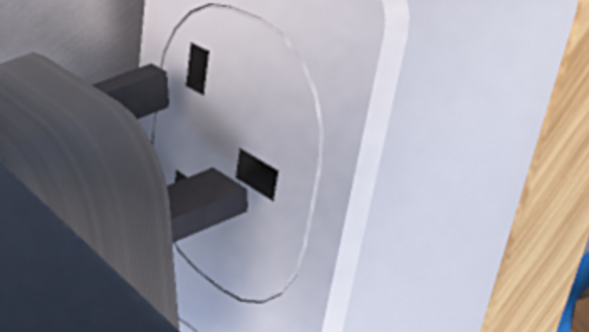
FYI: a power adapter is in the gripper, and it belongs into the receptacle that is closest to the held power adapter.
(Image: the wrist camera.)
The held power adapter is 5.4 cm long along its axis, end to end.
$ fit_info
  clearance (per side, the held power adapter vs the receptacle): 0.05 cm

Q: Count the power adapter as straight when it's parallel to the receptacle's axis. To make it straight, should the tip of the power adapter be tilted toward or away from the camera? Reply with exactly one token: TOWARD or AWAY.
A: AWAY
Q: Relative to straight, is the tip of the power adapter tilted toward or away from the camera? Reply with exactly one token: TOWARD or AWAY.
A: TOWARD
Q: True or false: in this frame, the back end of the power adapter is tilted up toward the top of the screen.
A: False
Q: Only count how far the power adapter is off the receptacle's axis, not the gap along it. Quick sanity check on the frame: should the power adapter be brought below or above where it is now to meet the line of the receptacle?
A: Above
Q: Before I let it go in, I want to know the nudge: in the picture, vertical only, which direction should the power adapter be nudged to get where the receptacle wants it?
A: Up
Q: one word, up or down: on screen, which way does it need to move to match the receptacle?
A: up
